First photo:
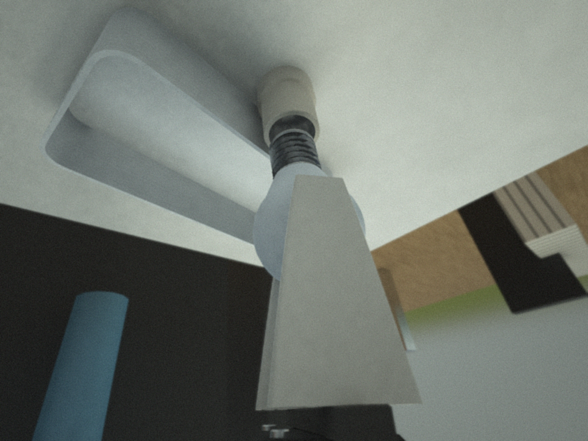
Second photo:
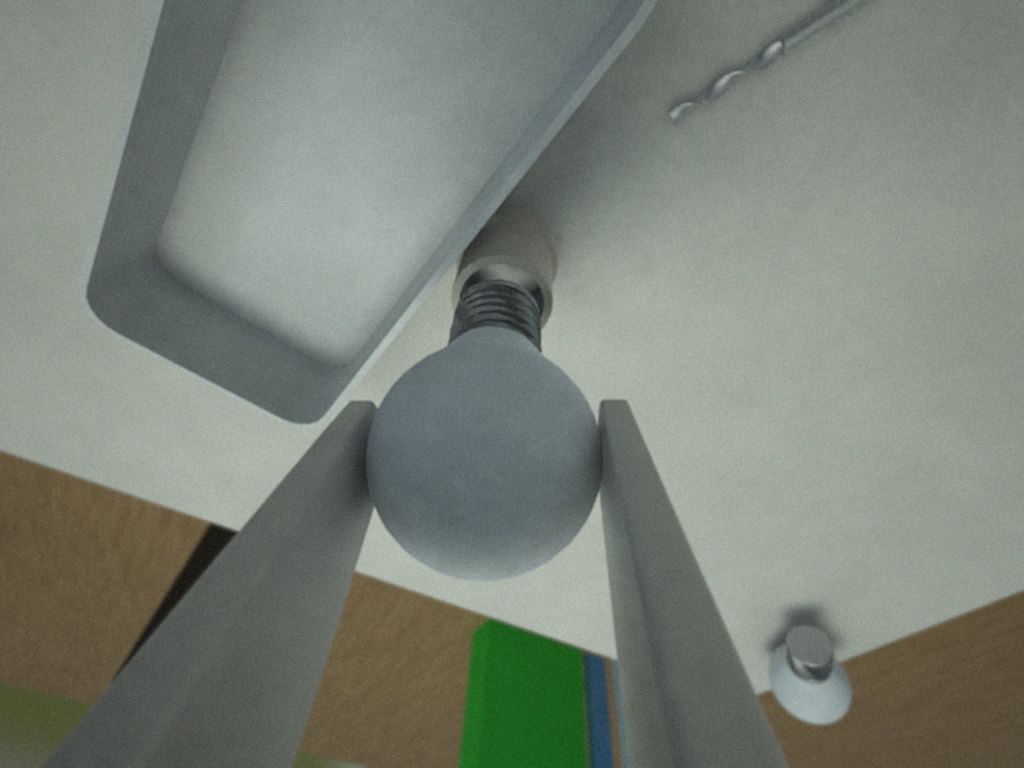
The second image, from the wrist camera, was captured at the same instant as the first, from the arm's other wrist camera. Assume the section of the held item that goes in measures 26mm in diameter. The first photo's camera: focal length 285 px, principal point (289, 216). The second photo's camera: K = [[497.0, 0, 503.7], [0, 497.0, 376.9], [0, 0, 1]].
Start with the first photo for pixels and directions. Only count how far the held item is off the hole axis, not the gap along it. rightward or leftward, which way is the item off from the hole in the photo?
leftward
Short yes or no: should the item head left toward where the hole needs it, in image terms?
No
